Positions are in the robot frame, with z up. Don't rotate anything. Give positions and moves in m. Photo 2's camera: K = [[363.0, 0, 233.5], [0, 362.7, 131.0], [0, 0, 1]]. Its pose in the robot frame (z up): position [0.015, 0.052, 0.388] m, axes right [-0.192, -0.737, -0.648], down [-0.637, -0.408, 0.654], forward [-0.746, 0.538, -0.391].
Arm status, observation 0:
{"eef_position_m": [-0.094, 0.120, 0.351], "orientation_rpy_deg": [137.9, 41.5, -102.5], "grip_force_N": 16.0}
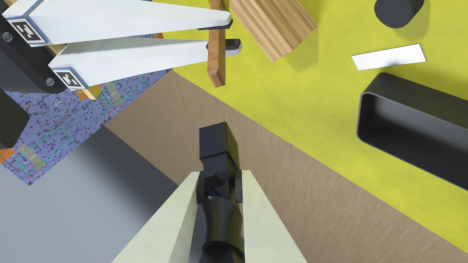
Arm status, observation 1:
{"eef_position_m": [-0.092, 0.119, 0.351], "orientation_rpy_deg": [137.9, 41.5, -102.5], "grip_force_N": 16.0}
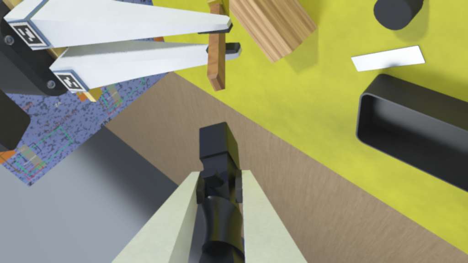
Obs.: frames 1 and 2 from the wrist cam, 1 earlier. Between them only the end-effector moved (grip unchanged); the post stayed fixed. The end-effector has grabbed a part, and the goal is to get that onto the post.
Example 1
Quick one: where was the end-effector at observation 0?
[-0.094, 0.120, 0.351]
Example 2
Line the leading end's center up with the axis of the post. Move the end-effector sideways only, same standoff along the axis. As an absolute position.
[-0.083, 0.118, 0.351]
